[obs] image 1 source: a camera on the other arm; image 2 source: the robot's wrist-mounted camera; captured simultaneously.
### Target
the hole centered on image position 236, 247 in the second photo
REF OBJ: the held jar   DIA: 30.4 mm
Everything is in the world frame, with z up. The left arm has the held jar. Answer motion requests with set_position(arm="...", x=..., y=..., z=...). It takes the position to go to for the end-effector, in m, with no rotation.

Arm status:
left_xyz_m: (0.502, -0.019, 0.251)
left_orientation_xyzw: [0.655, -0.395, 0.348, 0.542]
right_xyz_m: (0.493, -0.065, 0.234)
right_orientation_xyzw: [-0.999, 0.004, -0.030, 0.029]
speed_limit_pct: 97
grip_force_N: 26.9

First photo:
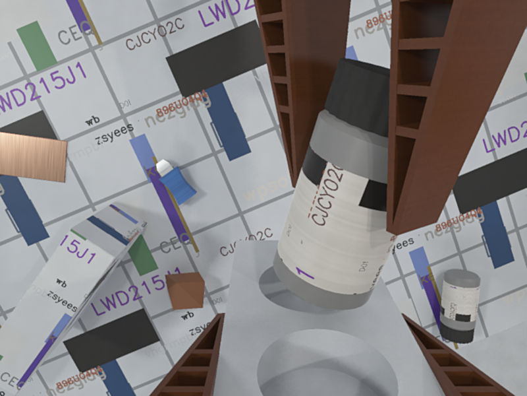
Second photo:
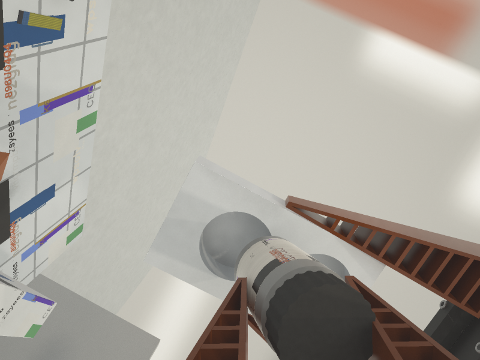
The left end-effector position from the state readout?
(0.502, -0.019, 0.251)
